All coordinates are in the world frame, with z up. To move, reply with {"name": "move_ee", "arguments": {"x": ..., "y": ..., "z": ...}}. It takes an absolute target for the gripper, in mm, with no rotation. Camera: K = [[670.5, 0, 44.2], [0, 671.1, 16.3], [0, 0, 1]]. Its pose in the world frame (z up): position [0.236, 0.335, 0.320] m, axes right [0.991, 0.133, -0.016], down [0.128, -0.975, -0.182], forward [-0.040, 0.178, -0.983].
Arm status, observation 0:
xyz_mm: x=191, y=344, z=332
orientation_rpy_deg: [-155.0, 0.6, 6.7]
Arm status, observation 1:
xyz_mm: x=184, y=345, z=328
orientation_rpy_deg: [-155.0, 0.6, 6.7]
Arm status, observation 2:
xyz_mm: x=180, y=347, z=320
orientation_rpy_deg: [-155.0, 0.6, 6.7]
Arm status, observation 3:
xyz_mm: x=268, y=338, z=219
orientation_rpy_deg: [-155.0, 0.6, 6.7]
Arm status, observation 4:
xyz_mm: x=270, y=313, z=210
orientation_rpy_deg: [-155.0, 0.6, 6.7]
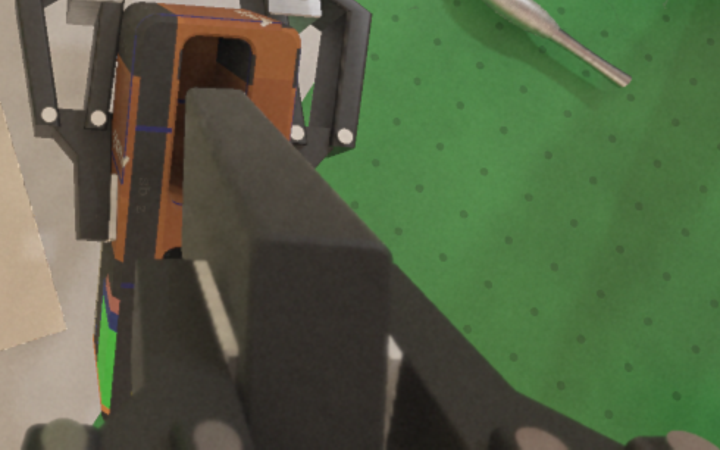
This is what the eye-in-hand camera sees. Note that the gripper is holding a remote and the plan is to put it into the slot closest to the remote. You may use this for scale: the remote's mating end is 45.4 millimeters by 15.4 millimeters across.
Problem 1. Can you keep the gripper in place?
{"name": "move_ee", "arguments": {"x": 270, "y": 313, "z": 210}}
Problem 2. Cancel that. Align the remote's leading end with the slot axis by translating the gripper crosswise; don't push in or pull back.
{"name": "move_ee", "arguments": {"x": 271, "y": 323, "z": 213}}
